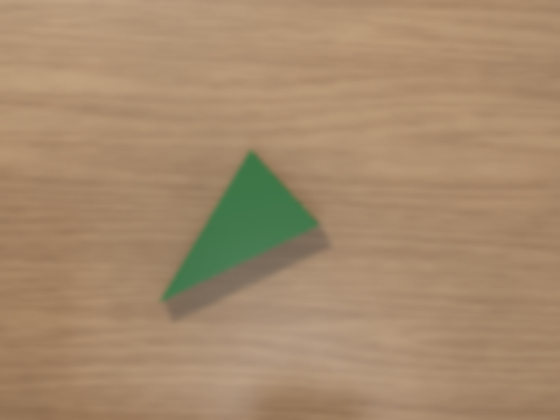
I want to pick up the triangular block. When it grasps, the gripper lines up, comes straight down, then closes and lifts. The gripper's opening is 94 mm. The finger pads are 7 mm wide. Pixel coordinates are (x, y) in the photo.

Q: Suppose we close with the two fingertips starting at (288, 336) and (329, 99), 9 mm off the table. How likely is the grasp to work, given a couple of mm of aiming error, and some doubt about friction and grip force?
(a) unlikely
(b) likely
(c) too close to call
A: c
